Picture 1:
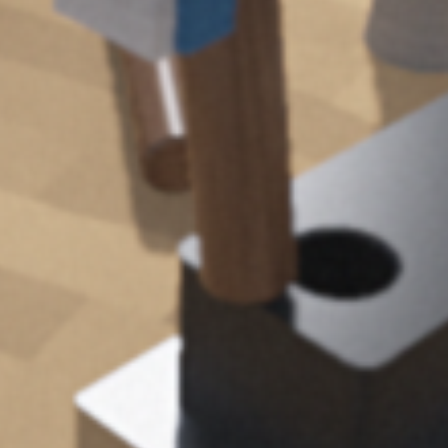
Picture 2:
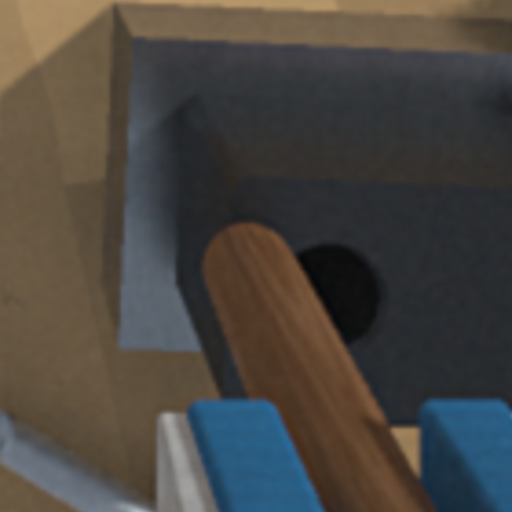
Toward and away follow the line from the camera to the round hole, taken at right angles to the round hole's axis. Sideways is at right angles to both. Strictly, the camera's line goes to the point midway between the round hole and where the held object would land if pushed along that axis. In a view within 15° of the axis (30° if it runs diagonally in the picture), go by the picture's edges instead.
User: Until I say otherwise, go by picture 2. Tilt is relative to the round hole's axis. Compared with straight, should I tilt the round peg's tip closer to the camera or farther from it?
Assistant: Closer to the camera.
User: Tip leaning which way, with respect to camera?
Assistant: Away from the camera.
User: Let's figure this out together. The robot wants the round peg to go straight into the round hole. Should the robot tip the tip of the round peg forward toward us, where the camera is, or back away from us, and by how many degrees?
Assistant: Forward toward us, 6 degrees.
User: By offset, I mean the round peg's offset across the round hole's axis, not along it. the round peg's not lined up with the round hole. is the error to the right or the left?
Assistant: to the left
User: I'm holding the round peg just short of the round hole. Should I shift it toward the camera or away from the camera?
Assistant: I should shift it away from the camera.
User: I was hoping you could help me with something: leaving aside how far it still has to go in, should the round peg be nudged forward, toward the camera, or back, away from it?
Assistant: back
